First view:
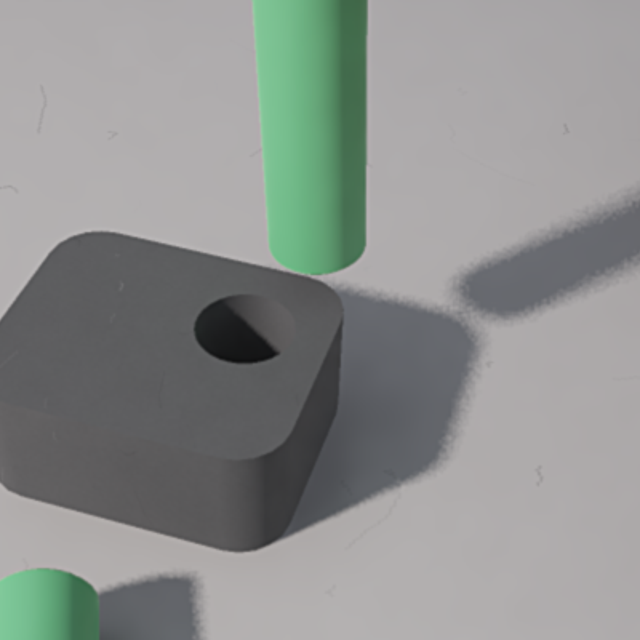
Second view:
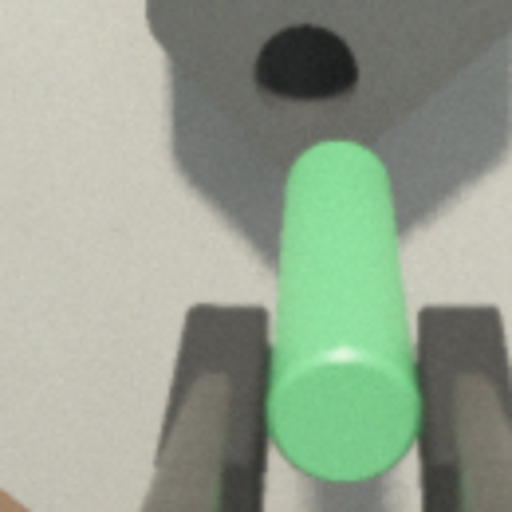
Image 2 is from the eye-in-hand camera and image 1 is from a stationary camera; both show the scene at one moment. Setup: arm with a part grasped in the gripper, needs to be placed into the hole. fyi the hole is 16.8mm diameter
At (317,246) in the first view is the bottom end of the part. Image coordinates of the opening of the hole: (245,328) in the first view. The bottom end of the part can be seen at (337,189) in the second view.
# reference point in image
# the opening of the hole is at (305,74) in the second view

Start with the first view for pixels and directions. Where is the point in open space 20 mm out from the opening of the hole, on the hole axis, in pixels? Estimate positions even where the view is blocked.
(243,232)
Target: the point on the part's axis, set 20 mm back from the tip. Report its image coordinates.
(314,148)
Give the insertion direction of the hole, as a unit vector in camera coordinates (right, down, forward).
[-0.05, 0.70, 0.71]
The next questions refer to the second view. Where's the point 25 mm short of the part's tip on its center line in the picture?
(339,246)
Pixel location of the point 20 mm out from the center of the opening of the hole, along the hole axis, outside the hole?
(301,114)
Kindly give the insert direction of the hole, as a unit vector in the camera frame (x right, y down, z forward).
[0.00, -0.35, 0.94]
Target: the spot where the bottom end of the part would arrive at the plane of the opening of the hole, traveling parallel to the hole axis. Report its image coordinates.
(338,174)
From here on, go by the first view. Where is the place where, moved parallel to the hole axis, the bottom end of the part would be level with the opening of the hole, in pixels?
(316,276)
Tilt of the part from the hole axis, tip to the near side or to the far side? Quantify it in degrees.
0 degrees
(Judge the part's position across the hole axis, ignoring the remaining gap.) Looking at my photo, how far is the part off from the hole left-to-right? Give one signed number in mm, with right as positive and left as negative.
+11.9 mm
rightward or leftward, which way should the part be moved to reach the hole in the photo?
leftward
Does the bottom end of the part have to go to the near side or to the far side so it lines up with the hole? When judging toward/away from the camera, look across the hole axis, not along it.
Near side
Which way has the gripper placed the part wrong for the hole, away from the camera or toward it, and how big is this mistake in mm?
Away from the camera, 13.1 mm.
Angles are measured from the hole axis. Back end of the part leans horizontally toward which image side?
Left
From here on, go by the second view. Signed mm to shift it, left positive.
6.4 mm
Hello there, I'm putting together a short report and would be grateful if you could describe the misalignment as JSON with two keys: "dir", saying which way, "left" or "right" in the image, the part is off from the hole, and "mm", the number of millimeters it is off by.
{"dir": "right", "mm": 6.4}
